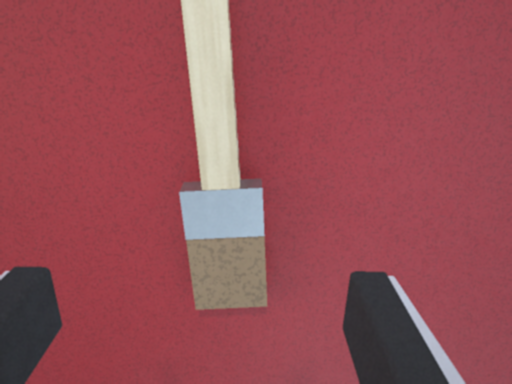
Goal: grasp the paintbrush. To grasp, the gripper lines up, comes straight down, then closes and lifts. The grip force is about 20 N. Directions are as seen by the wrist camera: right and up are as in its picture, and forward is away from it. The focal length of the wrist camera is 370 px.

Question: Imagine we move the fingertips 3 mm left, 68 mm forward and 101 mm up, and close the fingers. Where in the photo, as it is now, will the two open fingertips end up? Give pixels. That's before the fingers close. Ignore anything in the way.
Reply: (138, 5) and (297, 10)

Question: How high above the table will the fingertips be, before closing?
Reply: 5 mm

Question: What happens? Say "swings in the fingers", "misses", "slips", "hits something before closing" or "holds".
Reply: holds

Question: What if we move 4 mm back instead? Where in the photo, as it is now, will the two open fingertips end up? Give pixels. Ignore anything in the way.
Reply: (47, 303) and (349, 307)

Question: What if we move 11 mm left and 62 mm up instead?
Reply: (10, 23) and (299, 31)
